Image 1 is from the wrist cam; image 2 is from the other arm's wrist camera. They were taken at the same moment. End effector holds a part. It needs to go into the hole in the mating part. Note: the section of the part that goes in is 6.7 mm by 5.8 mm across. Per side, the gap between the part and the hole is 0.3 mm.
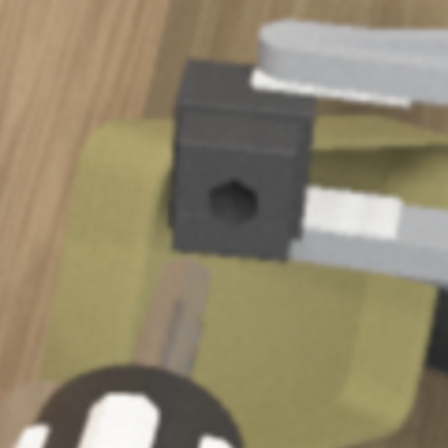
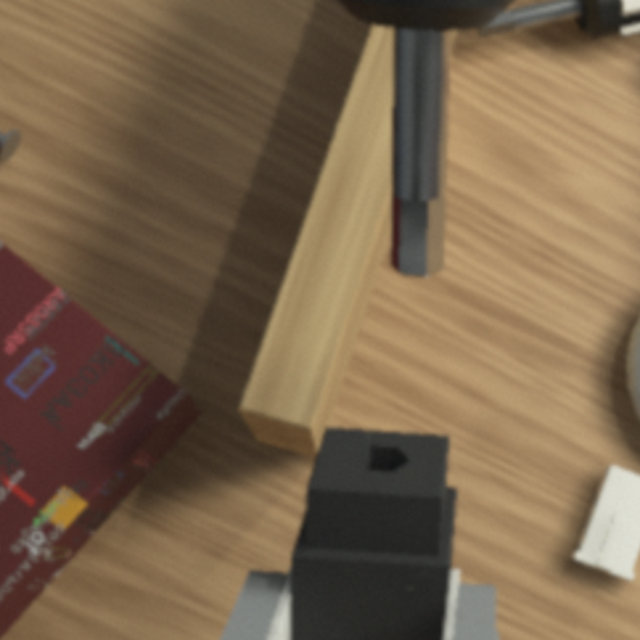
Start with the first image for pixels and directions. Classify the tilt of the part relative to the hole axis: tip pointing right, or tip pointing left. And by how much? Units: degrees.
right, 1 deg
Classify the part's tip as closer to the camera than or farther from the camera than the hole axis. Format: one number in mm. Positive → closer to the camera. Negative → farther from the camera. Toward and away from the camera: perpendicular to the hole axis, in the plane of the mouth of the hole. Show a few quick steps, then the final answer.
The first image: tip at (186, 277), hole at (233, 203)
The second image: tip at (417, 270), hole at (381, 458)
Let g be the gap along the axis, d the offset away from the first image's camera, and s the offset to the right in the first image
s ≈ -3.8 mm
In the first image it looks 9.6 mm out along the axis: 0.47 g + 0.88 d + 0.01 s = 9.6
In the second image it looks 23.3 mm out along the axis: 0.87 g + 0.11 d - 0.49 s = 23.3
Solving: g = 24.9 mm, d = -2.4 mm
=> +2.4
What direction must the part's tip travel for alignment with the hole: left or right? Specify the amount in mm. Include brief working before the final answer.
Tip at (186, 277), hole at (233, 203)
Gap along the axis ≈ 25.2 mm
Pushed straight in, it lands at (208, 180)
Its miss has a component of 28.7 px left
Scale that way ≈ 7.63 px/mm
Offset = 28.7 / 7.63 = 3.8 mm
=> right, 3.8 mm
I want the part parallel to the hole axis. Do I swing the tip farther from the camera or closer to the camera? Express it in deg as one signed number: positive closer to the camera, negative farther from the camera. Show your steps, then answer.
If it were straight, the part would be seen about 31° from end-on
It's seen about 33° from end-on
Its rear end leans 33 - 31 = 2° farther from the camera, so its tip points closer to the camera
=> -2
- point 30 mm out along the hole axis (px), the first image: (209, 323)
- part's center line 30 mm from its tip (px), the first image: (144, 430)
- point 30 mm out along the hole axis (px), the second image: (391, 241)
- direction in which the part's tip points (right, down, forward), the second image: [-0.06, 0.93, 0.36]
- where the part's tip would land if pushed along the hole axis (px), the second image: (407, 447)
